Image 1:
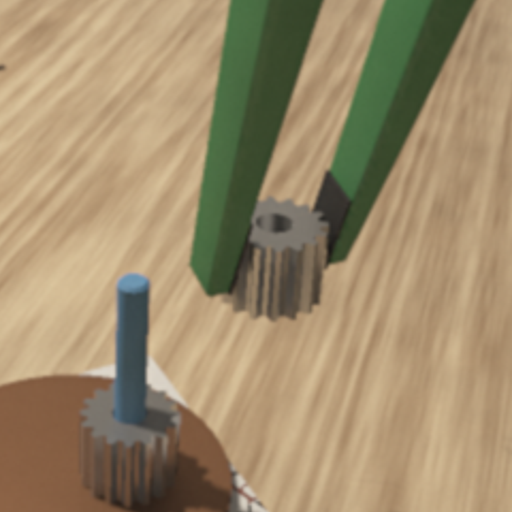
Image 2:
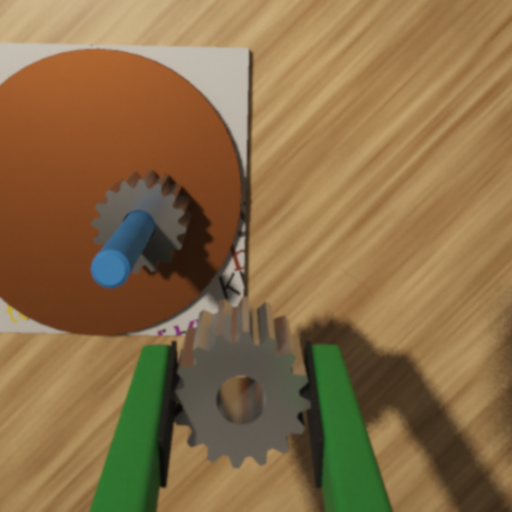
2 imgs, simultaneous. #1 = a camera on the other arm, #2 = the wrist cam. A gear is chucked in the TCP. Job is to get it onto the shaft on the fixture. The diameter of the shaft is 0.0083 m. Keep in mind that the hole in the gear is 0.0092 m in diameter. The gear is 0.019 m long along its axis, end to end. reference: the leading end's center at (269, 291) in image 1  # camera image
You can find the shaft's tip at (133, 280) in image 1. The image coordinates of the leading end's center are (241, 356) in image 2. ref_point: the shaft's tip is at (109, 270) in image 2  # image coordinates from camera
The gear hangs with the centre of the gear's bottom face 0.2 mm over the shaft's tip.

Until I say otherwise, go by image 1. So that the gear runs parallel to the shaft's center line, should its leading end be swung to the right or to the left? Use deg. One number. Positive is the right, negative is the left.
0

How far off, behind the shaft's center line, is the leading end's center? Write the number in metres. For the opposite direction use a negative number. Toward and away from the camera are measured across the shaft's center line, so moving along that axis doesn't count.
-0.002

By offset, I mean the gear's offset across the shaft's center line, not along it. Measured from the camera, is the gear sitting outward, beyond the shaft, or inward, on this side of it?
Inward
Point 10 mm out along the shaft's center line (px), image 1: (134, 245)
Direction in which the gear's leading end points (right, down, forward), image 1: [-0.05, 0.92, 0.38]
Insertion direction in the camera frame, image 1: [-0.05, 0.92, 0.38]
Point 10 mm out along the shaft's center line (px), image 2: (99, 285)
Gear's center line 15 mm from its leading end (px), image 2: (241, 389)
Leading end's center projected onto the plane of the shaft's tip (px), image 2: (241, 355)
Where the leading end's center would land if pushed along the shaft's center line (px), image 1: (269, 291)

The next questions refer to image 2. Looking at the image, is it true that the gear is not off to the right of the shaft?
No

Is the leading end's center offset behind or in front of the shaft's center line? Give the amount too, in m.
Behind, 0.011 m

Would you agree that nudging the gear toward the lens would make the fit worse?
No
